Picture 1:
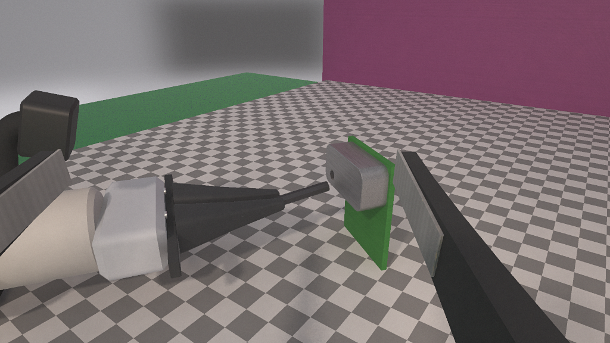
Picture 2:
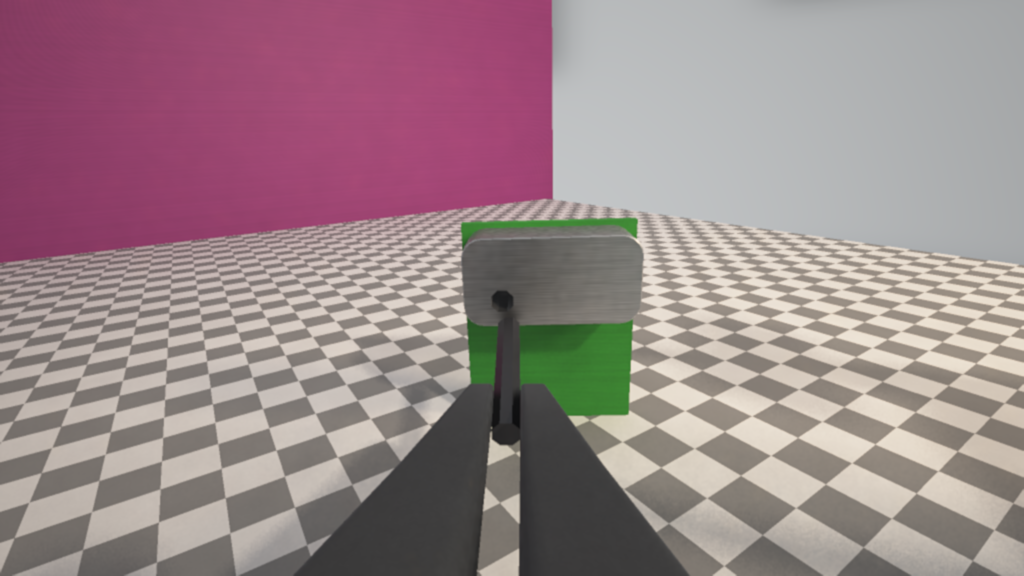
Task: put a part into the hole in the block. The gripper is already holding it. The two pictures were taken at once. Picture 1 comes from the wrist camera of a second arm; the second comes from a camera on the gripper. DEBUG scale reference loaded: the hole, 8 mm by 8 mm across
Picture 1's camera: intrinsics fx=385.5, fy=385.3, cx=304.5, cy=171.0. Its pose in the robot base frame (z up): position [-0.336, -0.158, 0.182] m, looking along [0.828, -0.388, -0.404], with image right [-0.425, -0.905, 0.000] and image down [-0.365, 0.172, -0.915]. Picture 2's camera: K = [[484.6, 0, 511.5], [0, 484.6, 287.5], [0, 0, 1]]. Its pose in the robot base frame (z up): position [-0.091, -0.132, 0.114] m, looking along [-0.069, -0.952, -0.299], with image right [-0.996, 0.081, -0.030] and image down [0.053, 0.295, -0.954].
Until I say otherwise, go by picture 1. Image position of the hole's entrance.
[332, 174]
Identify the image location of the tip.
[327, 185]
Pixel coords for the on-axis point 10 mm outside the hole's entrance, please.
[320, 176]
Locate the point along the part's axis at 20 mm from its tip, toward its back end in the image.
[303, 193]
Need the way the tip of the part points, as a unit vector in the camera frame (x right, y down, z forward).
[0.93, -0.28, 0.24]
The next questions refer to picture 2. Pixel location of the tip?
[508, 326]
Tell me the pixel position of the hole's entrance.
[502, 301]
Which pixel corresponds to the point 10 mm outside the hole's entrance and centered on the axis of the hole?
[501, 311]
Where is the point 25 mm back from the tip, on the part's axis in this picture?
[507, 369]
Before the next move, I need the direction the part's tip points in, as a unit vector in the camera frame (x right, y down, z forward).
[0.01, -0.45, 0.89]
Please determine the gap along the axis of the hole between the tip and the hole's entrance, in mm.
4.5
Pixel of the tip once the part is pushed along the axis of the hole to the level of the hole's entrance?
[509, 322]
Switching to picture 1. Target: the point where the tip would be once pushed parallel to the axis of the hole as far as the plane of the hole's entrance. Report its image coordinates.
[332, 185]
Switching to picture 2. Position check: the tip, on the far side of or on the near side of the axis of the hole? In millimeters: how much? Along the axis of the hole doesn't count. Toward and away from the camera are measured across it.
7.5 mm to the far side
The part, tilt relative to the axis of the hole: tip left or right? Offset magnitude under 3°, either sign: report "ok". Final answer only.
ok
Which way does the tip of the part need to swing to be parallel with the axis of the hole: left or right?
right
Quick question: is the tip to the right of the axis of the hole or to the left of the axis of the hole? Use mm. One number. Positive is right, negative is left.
3.2
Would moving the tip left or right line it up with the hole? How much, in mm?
3.2 mm left
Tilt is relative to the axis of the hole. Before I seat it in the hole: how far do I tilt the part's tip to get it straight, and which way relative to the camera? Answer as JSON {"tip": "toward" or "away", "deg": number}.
{"tip": "away", "deg": 9}
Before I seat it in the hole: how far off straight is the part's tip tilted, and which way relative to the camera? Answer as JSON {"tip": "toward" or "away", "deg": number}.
{"tip": "toward", "deg": 9}
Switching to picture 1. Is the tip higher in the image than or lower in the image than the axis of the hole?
lower
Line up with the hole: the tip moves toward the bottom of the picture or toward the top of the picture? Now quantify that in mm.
8.0 mm up
